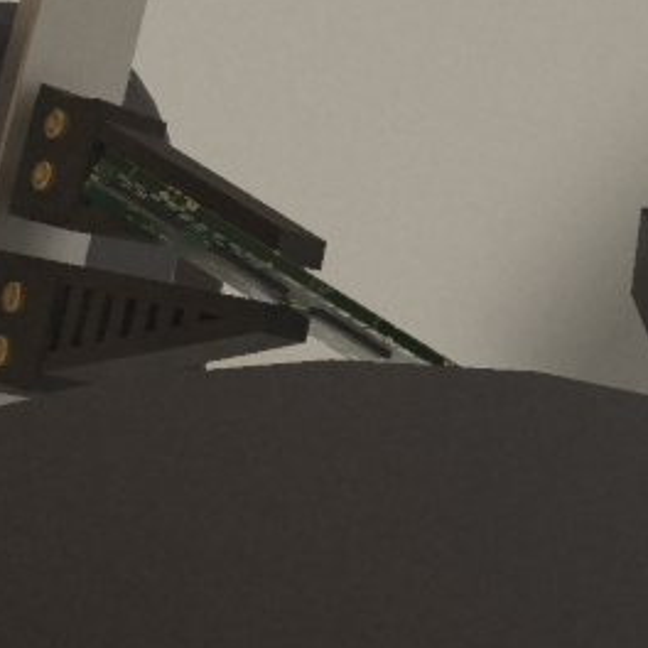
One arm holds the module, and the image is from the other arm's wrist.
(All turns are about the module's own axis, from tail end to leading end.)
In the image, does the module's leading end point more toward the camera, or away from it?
toward
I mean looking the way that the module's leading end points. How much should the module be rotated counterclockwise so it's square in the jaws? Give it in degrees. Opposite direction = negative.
-18
